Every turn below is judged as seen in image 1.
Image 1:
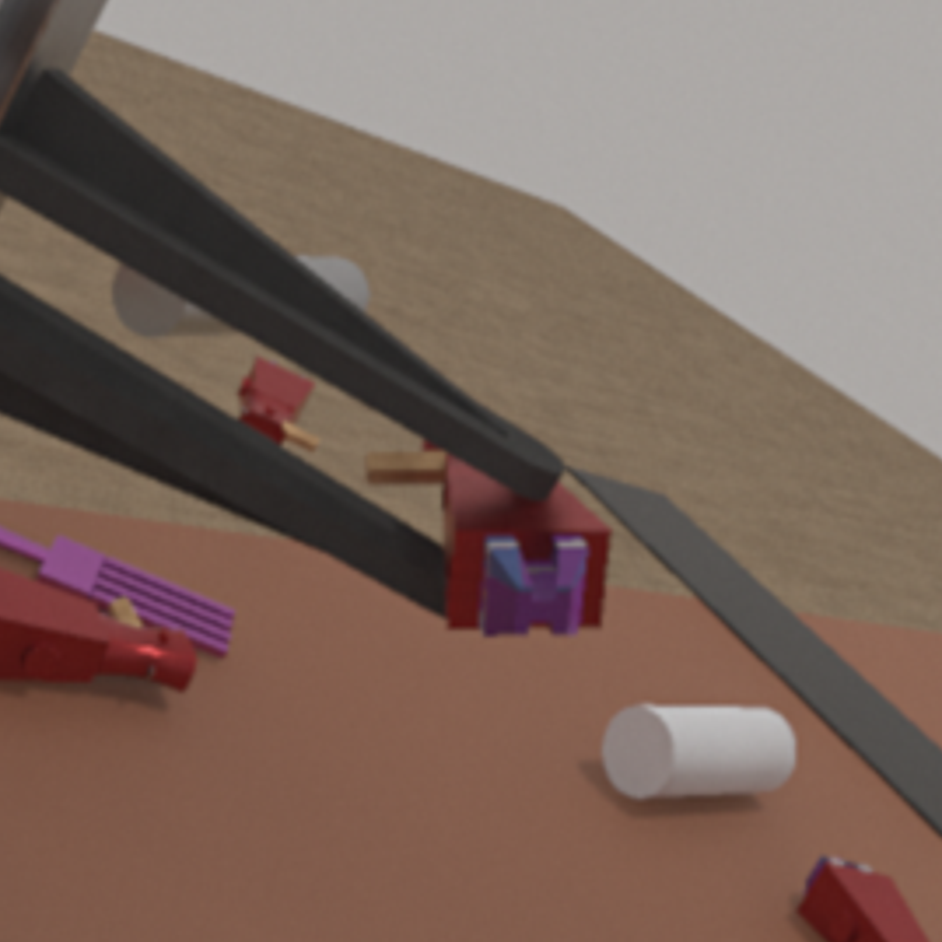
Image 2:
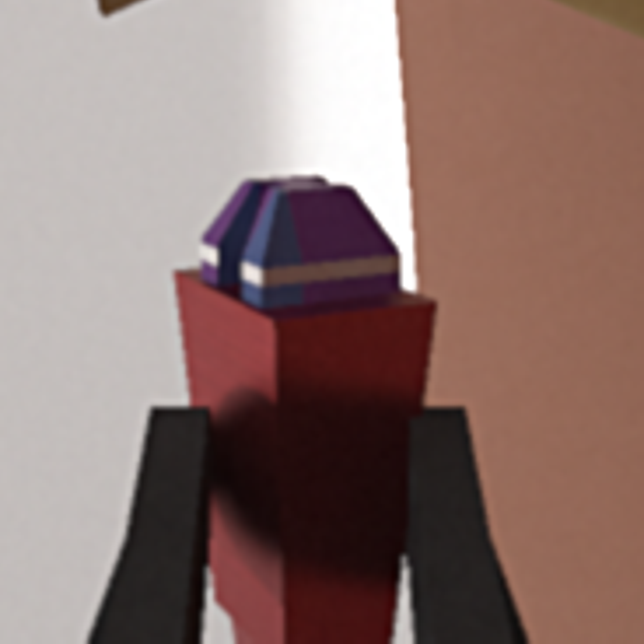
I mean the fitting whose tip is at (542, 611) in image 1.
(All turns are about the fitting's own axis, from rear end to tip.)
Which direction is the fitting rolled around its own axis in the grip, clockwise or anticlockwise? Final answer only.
anticlockwise
